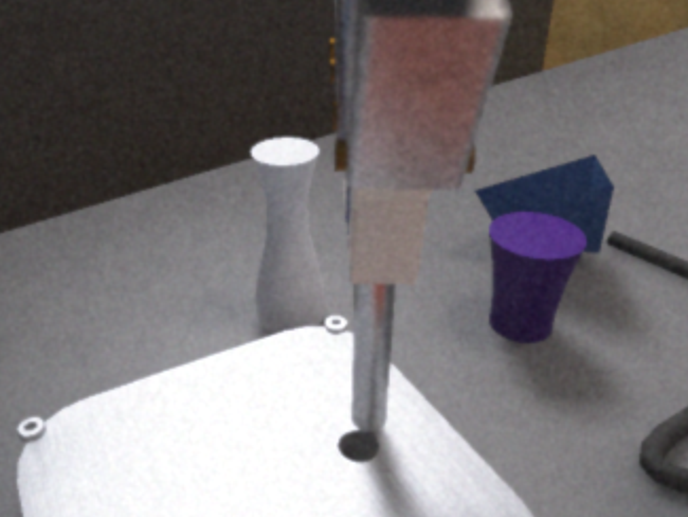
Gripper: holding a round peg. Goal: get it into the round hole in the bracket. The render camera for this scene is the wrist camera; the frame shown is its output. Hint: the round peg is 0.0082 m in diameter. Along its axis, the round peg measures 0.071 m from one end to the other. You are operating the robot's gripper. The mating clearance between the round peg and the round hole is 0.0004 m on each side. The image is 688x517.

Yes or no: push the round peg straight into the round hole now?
No. Move the round peg 2.1 mm left and 5.5 mm toward the camera. Then slide it straight in.
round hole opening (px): [358, 445]
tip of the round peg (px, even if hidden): [368, 419]
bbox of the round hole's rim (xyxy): [338, 430, 378, 461]
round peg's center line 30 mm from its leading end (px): [373, 313]
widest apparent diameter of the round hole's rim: 40 px
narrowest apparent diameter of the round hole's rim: 31 px
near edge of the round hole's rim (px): [357, 461]
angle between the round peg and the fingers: 1 degree
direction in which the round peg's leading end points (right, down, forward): [0.02, 0.86, 0.51]
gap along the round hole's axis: 2.7 mm
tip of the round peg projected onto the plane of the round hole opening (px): [368, 428]
